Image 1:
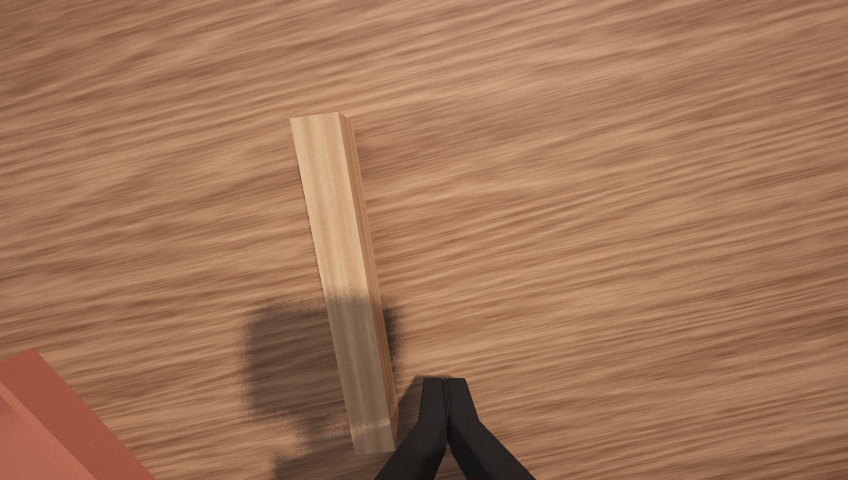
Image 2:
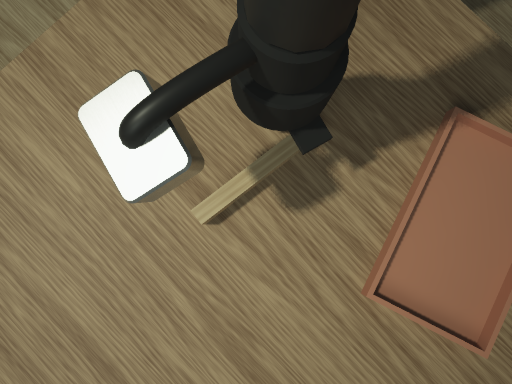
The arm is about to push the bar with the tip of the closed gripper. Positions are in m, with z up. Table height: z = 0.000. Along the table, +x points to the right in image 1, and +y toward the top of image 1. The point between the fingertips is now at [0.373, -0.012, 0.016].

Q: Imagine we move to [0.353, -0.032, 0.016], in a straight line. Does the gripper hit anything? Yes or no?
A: Yes

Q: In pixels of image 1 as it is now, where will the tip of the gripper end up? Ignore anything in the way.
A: [396, 435]

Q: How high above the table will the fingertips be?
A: 0.016 m

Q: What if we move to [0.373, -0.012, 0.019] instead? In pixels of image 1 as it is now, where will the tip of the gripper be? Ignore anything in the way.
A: [444, 397]
